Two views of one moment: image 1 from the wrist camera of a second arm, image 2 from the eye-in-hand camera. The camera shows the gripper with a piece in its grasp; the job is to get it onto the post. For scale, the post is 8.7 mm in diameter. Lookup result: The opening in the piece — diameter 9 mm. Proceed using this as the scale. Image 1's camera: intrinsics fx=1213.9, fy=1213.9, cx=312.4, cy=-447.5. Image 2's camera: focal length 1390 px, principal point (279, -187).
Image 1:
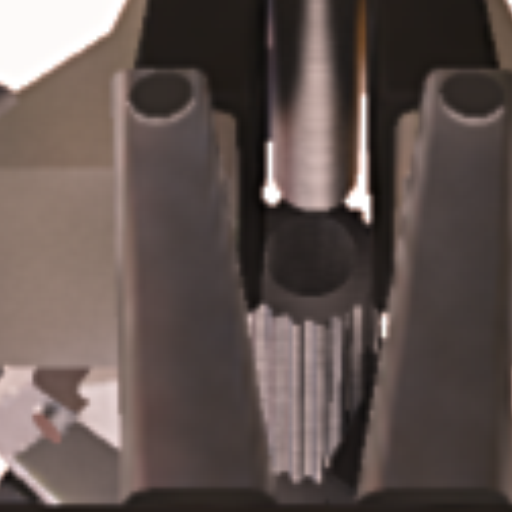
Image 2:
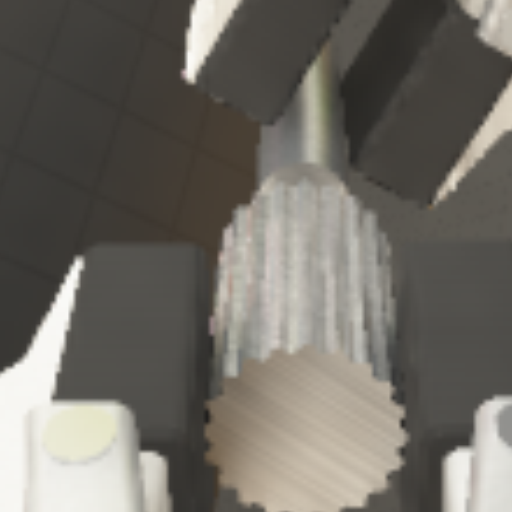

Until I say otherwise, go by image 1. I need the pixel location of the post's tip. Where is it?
(315, 170)
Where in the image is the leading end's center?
(310, 254)
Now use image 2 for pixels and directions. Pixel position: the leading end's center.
(304, 256)
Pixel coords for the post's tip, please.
(303, 204)
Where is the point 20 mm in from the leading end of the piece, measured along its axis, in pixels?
(304, 409)
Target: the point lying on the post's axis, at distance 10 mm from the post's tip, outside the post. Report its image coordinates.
(304, 264)
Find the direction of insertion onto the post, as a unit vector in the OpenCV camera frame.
[0.01, -0.25, 0.97]
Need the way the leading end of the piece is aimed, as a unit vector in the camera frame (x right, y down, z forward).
[0.01, -0.25, 0.97]
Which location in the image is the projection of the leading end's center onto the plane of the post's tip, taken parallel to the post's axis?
(302, 195)
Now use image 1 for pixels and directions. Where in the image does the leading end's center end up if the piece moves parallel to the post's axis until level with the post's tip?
(310, 177)
